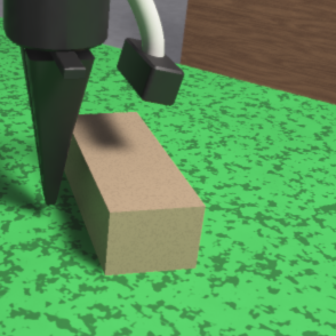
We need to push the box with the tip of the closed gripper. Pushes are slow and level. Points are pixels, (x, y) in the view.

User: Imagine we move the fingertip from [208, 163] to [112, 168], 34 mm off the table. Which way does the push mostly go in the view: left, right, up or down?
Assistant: left

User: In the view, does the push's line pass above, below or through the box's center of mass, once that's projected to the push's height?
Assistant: Through it

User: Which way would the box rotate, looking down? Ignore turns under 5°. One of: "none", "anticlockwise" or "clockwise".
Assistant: none
